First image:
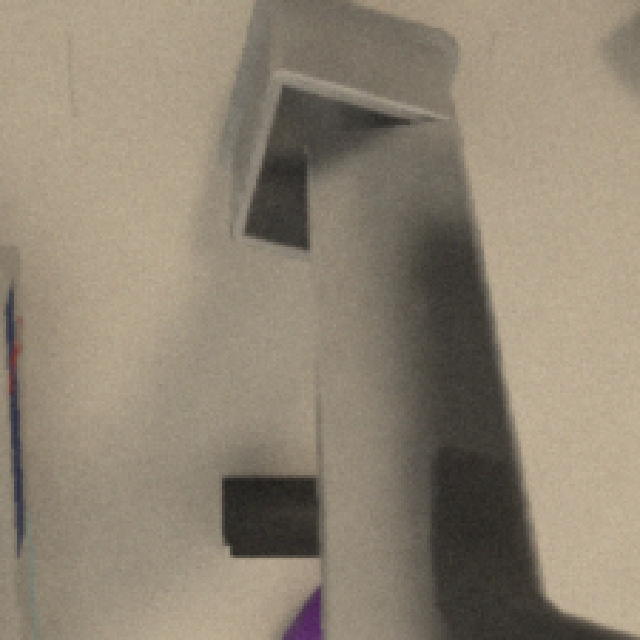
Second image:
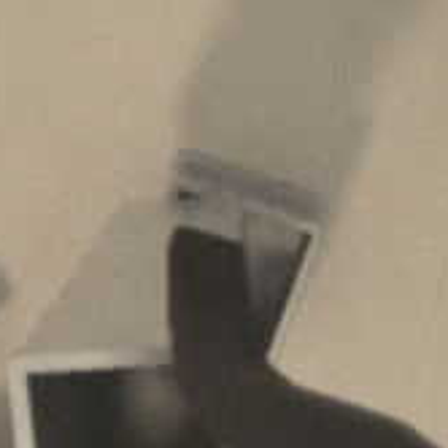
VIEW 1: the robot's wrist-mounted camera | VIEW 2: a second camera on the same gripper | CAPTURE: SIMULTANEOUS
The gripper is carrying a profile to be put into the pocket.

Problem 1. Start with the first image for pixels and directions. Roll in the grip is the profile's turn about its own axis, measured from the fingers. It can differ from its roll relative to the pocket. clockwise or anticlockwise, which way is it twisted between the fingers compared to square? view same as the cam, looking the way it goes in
anticlockwise
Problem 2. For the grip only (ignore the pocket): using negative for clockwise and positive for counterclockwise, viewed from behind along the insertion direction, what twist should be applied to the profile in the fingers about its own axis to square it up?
-24°
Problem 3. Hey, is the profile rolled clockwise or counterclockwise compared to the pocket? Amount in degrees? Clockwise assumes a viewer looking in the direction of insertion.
Counterclockwise, 23°
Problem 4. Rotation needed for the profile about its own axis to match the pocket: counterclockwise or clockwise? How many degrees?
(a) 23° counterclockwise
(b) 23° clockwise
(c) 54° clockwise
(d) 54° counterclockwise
b
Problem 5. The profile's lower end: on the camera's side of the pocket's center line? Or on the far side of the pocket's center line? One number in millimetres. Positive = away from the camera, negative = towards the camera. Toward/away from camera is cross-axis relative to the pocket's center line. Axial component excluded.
2.4
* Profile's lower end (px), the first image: [389, 199]
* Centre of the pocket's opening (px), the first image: [341, 184]
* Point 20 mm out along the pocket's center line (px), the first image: [346, 265]
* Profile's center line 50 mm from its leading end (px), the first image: [414, 431]
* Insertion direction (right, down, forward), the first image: [-0.06, -0.73, 0.68]
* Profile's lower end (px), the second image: [183, 263]
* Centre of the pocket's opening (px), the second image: [223, 277]
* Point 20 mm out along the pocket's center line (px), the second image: [220, 303]
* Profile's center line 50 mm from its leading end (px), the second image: [161, 338]
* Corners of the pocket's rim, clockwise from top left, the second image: [180, 188], [313, 234], [265, 362], [136, 318]
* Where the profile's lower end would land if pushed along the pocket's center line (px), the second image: [183, 263]
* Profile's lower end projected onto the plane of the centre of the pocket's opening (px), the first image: [389, 197]
